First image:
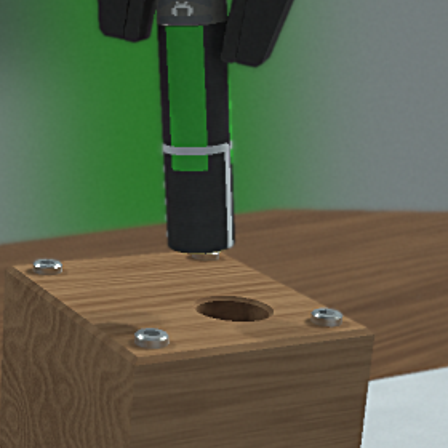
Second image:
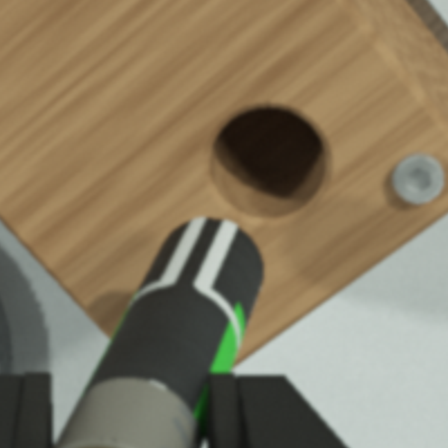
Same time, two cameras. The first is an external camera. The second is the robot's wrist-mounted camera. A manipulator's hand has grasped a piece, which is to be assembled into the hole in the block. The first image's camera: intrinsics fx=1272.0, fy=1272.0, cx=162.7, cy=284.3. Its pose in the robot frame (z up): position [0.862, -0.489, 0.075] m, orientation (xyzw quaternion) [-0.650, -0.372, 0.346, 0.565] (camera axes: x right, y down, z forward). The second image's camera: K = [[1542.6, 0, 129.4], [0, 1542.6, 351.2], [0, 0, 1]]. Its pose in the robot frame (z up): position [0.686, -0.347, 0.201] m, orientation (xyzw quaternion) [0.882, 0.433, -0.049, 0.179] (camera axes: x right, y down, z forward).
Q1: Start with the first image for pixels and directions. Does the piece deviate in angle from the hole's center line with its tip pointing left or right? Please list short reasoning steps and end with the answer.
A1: Tip at x=201, y=245
30 mm back along its center line: x=193, y=49
If it were straight, that would be at x=216, y=49
The difference has a component of 23.4 px left
At about 6.8 px/mm, that's 23.4 / 6.8 = 3.4 mm
Its tail end leans asin(3.4 / 30) = 7° that way, so its tip points right
Final answer: right
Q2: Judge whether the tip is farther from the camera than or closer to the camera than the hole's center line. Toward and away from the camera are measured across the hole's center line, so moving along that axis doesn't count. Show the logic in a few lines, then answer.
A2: The first image: tip at x=201, y=245, hole at x=232, y=308
The second image: tip at x=211, y=266, hole at x=267, y=165
Let g be the gap along the axis, d the offset away from the first image's camera, and s the offset to the right in the first image
s ≈ -5.8 mm
In the first image it looks 9.2 mm out along the axis: 0.95 g + 0.31 d = 9.2
In the second image it looks 10.2 mm out along the axis: 0.31 g - 0.93 d - 0.2 s = 10.2
Solving: g = 11.6 mm, d = -5.9 mm
Final answer: closer
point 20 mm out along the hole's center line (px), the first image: x=243, y=186
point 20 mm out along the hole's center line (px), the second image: x=260, y=235
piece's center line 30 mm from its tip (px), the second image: x=145, y=413
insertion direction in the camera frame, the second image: [0.11, -0.42, 0.90]
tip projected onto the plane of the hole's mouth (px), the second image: x=218, y=225
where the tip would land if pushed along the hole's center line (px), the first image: x=195, y=316
